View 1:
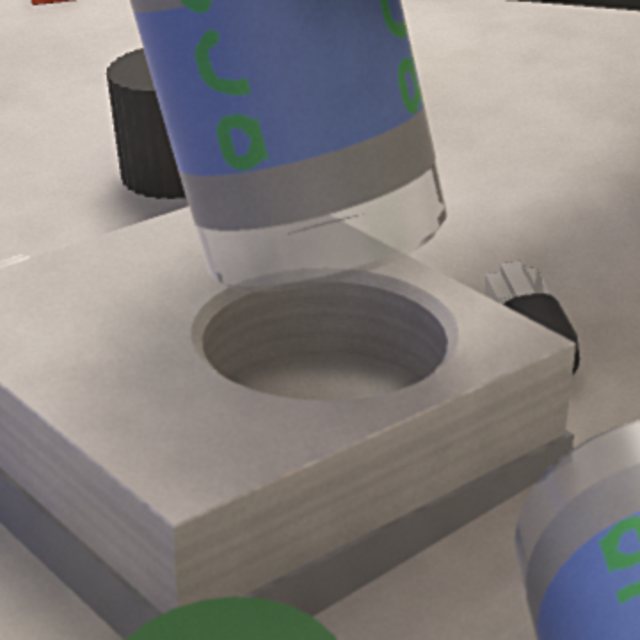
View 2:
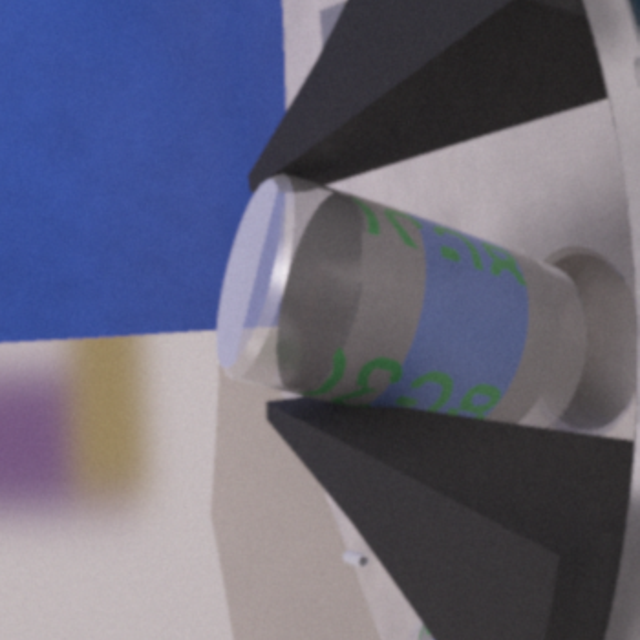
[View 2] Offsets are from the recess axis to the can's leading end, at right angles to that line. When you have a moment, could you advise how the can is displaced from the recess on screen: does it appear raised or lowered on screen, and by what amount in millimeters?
Lowered, 1 mm

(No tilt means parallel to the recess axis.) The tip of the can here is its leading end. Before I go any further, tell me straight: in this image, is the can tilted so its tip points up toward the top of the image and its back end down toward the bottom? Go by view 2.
No

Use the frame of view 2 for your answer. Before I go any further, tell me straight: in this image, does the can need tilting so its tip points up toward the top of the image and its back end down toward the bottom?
Yes

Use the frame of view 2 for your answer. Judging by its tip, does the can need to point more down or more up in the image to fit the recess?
up
